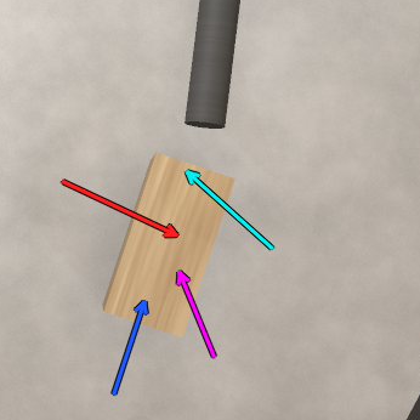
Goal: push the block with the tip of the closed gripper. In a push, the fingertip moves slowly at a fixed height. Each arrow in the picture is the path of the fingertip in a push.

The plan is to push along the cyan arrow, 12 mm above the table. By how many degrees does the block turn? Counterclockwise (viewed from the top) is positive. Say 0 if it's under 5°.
33
